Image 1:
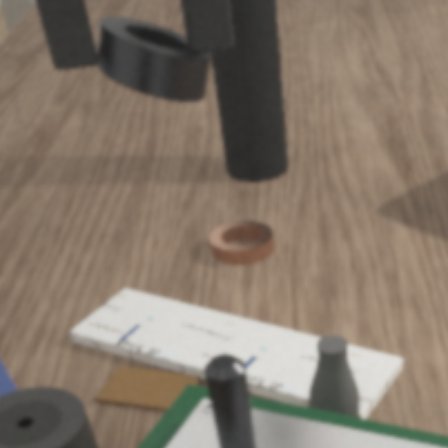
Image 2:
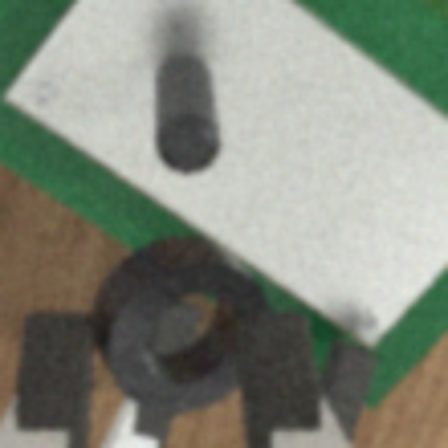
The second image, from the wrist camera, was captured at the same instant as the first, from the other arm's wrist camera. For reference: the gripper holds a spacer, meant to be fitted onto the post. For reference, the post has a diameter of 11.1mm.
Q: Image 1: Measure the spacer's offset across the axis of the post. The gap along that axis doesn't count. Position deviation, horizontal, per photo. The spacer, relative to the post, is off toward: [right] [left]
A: Left

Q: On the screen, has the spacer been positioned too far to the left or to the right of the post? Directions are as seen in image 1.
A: It has been positioned too far to the left.

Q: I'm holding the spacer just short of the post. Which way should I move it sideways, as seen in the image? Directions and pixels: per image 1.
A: Right.

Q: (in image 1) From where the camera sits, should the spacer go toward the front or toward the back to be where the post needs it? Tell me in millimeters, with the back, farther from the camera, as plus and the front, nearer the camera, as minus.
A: -4.6 mm

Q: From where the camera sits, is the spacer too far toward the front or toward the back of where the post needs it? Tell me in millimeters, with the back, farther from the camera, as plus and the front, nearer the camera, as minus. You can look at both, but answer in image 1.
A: +4.6 mm

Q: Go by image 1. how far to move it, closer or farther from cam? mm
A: closer, 4.6 mm

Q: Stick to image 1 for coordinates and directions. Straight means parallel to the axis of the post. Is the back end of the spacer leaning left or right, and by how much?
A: Right, 19°
